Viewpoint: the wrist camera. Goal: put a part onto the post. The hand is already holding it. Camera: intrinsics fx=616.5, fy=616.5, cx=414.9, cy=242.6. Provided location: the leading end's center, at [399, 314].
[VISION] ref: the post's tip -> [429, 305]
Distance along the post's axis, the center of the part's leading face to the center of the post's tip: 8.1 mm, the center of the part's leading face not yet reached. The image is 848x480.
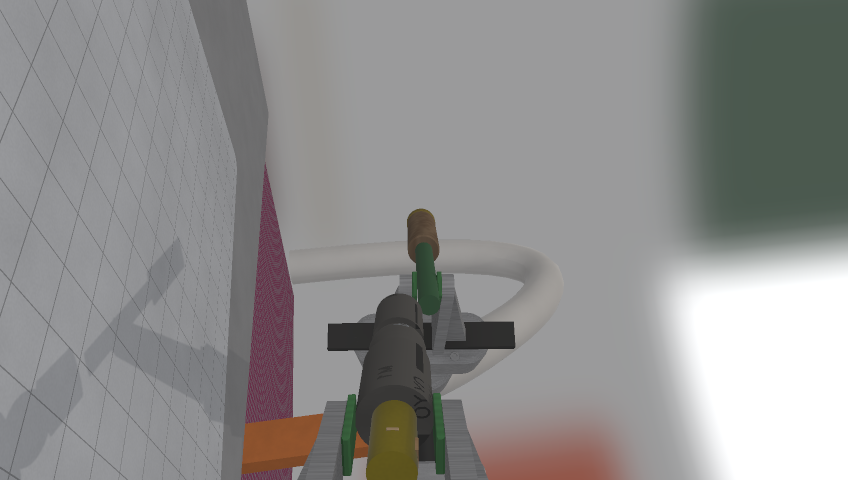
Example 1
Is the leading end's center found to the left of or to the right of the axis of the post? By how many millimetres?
Left, 9.7 mm
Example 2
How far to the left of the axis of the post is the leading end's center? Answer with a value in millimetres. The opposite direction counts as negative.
9.7
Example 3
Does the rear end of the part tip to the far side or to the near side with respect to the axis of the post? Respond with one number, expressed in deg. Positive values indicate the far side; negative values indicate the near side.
-1
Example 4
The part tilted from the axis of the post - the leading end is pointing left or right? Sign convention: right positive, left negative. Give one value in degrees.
1
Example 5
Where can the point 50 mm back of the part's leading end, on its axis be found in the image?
[395, 397]
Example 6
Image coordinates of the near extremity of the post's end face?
[428, 294]
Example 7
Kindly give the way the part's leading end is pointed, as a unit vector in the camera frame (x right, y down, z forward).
[-0.01, -0.28, 0.96]
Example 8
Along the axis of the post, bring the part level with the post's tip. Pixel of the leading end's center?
[399, 304]
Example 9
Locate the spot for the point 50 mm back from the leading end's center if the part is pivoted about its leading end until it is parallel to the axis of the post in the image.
[397, 399]
